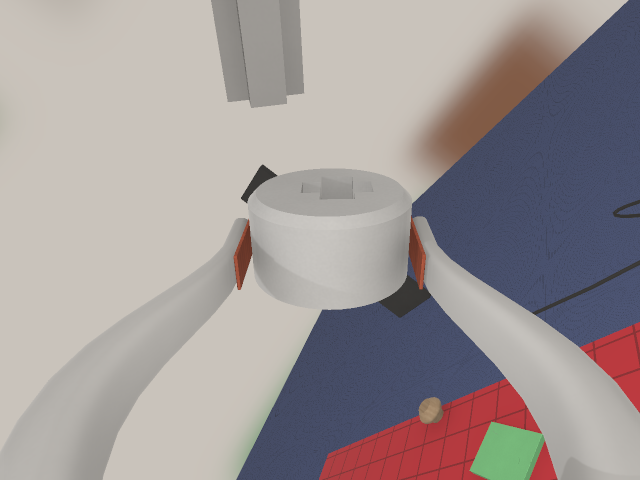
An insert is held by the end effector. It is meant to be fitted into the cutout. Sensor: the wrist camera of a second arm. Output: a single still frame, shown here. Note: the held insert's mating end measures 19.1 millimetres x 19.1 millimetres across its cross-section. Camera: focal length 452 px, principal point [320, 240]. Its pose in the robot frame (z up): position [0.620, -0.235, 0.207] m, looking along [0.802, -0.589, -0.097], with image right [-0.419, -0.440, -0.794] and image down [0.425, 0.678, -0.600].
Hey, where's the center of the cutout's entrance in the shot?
[336, 187]
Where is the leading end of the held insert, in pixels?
[264, 91]
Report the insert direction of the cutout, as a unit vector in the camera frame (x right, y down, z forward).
[0.02, 0.91, 0.42]
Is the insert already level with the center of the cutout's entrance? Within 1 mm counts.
no
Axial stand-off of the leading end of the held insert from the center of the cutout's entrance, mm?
25.6 mm
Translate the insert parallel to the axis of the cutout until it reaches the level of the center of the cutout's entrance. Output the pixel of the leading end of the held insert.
[270, 187]
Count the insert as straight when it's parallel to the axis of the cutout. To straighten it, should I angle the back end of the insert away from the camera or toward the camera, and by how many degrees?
Away from the camera, 14 degrees
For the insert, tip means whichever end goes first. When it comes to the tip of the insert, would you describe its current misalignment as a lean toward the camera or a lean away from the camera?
Away
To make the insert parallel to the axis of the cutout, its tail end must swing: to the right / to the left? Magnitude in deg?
1° right
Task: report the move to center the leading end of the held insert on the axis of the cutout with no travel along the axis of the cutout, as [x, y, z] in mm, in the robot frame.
[-8.5, -7.5, -14.5]
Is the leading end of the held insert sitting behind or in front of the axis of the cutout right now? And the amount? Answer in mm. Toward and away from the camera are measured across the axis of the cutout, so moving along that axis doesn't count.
1.7 mm behind
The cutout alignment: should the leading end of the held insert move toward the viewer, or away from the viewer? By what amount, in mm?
1.7 mm toward
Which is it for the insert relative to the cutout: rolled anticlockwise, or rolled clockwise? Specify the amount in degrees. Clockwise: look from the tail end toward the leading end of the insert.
14° anticlockwise
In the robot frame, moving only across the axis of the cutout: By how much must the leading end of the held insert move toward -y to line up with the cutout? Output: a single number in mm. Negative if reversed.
7.5
